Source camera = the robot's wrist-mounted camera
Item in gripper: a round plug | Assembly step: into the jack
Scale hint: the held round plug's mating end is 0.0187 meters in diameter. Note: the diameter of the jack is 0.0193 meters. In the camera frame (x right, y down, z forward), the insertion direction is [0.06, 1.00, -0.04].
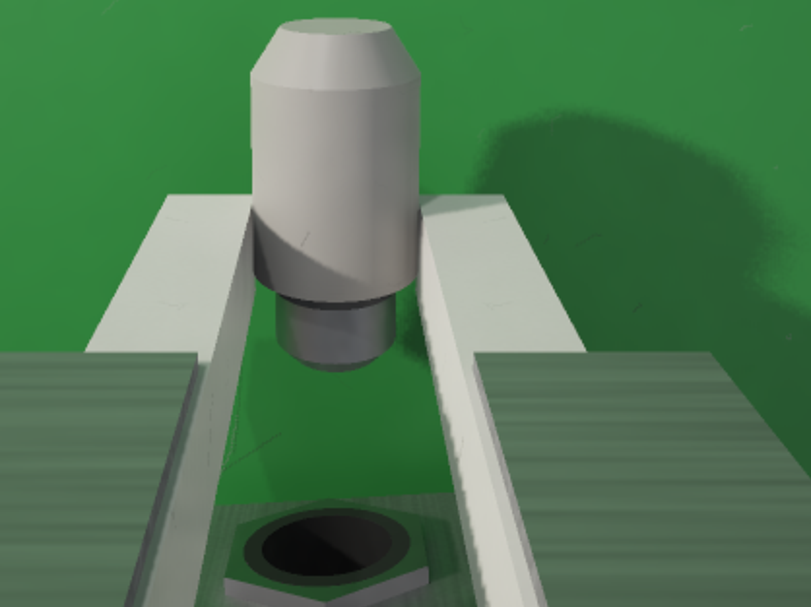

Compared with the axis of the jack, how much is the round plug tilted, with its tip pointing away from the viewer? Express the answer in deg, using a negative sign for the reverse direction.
12
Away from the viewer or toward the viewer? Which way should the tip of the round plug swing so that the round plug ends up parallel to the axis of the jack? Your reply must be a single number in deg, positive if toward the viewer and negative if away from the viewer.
12
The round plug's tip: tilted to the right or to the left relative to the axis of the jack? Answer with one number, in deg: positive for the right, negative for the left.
-3
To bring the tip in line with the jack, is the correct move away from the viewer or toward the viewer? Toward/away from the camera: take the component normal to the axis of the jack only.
Toward
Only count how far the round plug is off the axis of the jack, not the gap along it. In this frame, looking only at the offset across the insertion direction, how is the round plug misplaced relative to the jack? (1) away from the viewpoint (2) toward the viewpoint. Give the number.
1
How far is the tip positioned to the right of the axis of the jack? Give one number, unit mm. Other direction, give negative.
3.0
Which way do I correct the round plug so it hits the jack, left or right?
left
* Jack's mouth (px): (326, 544)
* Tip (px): (335, 351)
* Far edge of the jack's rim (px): (325, 516)
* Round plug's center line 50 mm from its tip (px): (335, 37)
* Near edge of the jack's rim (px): (328, 576)
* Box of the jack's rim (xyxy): [261, 515, 391, 576]
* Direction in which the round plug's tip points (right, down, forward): [0.00, 0.98, 0.18]
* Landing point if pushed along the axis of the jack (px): (345, 519)
